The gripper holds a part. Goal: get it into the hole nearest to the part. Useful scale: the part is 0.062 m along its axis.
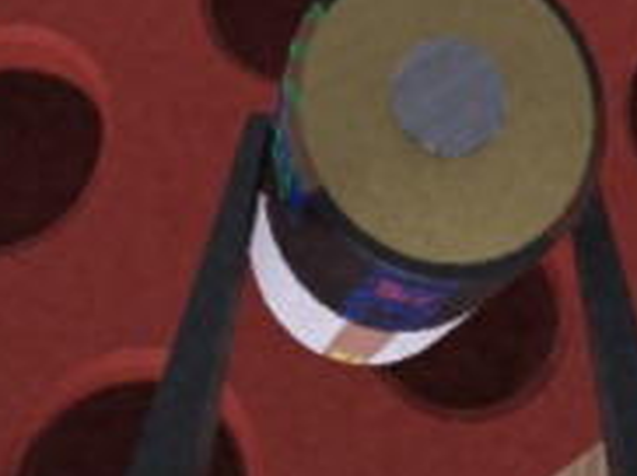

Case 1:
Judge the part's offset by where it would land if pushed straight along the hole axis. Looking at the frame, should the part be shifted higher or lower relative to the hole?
Lower

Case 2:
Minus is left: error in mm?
-19 mm

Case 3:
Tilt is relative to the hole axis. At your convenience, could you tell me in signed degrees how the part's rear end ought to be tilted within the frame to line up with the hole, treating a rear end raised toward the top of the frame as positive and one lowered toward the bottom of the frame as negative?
+2°

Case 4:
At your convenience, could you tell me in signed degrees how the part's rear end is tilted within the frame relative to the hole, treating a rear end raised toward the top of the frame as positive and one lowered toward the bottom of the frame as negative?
-2°

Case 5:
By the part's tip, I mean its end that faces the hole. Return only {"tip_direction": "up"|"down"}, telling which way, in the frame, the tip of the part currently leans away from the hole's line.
{"tip_direction": "up"}
